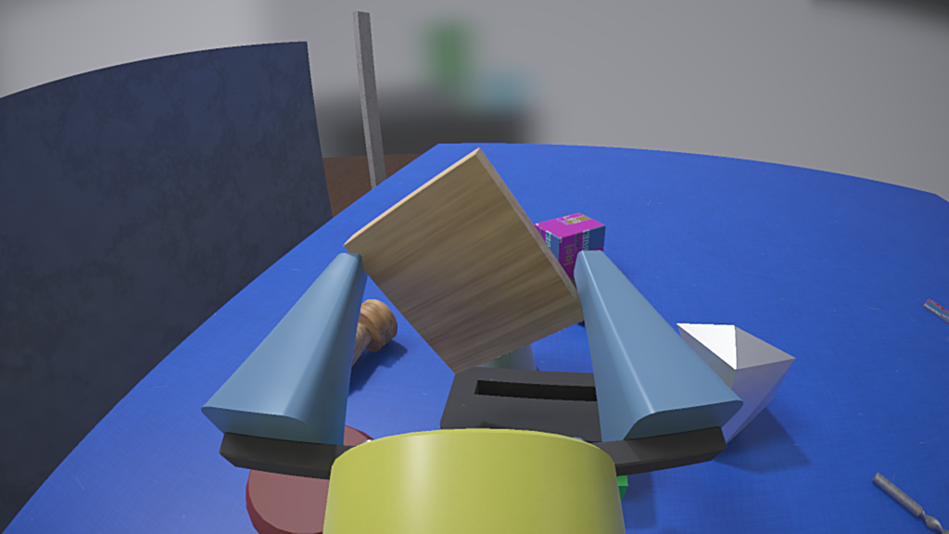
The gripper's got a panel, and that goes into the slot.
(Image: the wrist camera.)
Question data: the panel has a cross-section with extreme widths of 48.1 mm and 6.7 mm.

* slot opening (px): (540, 391)
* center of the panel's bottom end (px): (518, 342)
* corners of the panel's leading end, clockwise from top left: (459, 361), (586, 305), (587, 318), (455, 374)
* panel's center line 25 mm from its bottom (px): (471, 283)
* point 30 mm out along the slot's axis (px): (543, 328)
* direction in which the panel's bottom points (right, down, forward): [0.58, 0.75, 0.32]
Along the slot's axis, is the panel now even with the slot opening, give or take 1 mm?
no
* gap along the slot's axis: 32.6 mm
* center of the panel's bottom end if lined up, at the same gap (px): (544, 321)
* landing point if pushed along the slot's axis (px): (517, 413)
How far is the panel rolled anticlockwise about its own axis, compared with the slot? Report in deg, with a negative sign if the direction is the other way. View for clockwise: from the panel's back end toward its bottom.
-1
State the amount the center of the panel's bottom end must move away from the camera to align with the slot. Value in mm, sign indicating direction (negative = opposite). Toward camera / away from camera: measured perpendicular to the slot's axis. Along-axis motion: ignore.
11.6
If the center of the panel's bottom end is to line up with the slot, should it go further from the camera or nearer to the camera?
further
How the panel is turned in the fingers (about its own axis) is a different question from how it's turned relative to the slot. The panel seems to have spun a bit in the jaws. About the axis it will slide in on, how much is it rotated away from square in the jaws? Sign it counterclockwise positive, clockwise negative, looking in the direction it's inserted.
-13°
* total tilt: 33°
